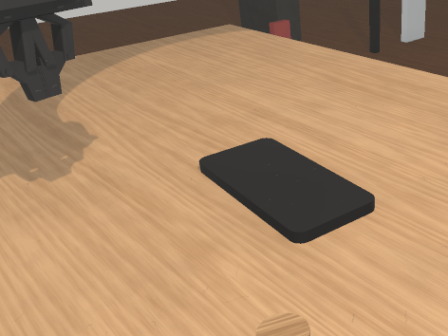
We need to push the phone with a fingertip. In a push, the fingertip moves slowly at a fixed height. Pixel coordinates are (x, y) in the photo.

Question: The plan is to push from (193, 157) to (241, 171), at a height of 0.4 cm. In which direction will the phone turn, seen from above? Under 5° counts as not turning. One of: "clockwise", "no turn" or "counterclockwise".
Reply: no turn

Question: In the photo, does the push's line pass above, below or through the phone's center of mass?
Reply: Through it

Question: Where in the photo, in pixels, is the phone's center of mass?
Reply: (280, 182)
